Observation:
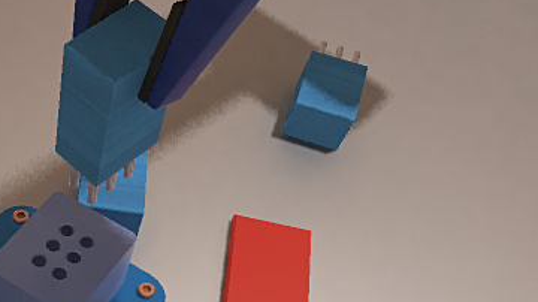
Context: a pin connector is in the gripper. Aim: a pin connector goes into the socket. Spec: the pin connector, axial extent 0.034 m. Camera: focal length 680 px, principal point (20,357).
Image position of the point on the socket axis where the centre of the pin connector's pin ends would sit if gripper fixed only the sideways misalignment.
(68,219)

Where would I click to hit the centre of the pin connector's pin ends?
(100,179)

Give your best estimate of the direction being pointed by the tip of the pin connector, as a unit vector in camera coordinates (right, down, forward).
[-0.01, 0.42, 0.91]

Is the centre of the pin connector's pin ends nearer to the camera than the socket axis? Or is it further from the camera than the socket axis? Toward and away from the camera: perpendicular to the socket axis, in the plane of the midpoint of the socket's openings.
Further

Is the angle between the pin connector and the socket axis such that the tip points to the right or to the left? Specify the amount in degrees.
Right, 1 deg

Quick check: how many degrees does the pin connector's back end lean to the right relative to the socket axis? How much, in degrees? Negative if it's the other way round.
-1

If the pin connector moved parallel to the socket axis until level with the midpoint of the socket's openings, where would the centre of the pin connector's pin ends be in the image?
(93,211)

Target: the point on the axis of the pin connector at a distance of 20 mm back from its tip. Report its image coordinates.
(114,104)

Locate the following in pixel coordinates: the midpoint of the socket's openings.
(63,250)

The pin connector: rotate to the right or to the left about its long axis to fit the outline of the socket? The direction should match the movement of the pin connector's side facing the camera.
Right

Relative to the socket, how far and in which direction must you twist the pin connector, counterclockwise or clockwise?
Twist it 13° counterclockwise.

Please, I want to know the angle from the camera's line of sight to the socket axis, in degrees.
39 deg

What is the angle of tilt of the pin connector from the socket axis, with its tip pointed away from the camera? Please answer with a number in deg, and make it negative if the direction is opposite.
+4

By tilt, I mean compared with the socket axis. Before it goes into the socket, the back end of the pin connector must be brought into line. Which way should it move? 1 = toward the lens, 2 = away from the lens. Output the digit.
2

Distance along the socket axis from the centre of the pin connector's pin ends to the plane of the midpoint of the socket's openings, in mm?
10 mm
